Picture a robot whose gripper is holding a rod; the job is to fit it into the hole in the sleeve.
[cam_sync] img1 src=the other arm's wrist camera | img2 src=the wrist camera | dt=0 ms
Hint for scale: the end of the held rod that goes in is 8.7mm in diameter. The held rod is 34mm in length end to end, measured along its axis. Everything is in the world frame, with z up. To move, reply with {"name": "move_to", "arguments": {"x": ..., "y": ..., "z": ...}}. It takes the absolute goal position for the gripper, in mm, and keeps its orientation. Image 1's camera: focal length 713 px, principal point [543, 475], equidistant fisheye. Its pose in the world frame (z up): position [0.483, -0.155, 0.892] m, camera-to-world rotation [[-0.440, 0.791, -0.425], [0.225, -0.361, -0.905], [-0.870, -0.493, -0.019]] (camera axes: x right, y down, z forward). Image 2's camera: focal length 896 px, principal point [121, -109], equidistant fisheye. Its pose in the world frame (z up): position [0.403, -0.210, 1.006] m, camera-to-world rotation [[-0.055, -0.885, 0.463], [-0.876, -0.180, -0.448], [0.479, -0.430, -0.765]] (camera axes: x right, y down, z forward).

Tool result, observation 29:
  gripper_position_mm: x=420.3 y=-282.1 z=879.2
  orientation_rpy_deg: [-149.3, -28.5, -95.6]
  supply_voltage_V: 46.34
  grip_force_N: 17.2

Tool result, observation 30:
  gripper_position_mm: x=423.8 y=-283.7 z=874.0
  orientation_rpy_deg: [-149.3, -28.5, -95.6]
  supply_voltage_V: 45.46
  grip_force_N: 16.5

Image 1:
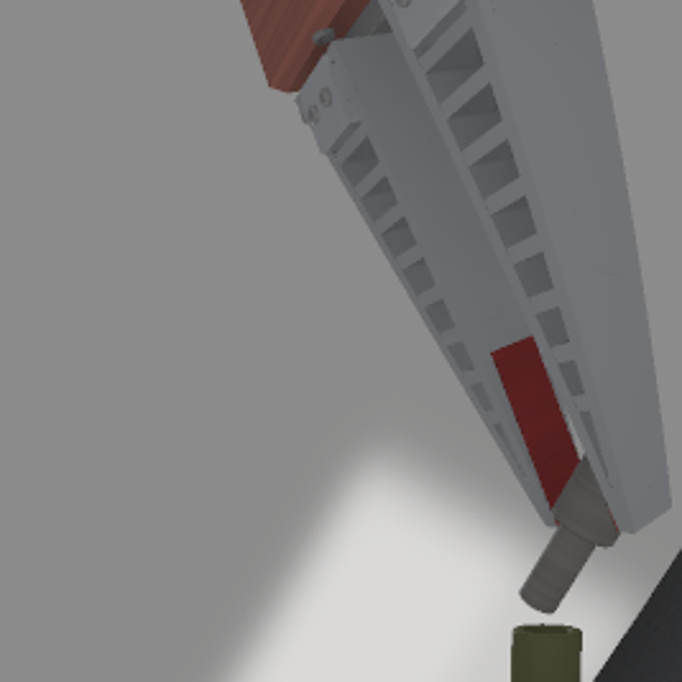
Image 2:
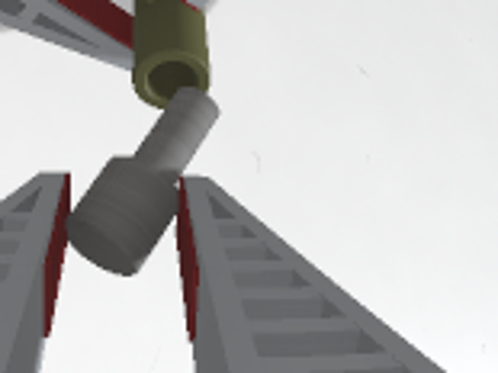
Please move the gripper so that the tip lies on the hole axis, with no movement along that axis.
{"name": "move_to", "arguments": {"x": 424.5, "y": -279.5, "z": 872.2}}
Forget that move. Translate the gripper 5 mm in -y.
{"name": "move_to", "arguments": {"x": 423.8, "y": -288.7, "z": 874.0}}
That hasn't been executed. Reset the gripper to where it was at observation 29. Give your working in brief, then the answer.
Now at x=423.8 y=-283.7 z=874.0
Move by x=-3.5 y=1.6 z=5.2
x: 423.8 - 3.5 = 420.3
y: -283.7 + 1.6 = -282.1
z: 874.0 + 5.2 = 879.2
Answer: {"name": "move_to", "arguments": {"x": 420.3, "y": -282.1, "z": 879.2}}
